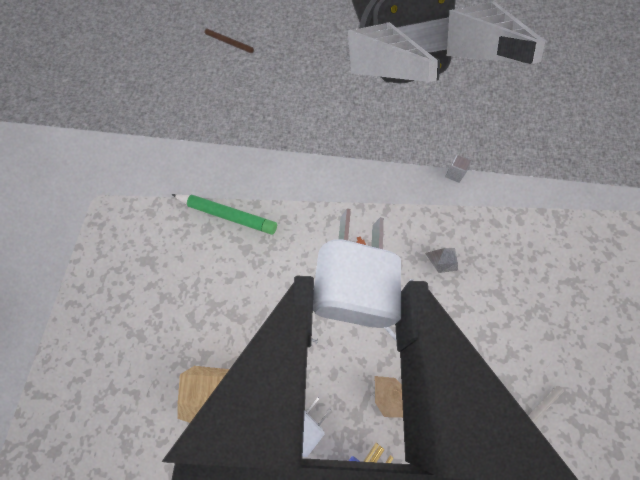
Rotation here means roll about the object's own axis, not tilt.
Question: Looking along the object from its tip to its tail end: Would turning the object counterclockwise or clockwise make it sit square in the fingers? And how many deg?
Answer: 15 degrees clockwise

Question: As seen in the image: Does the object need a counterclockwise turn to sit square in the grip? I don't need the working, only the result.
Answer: yes

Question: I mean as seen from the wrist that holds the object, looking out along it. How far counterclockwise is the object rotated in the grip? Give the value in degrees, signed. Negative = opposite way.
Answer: -15
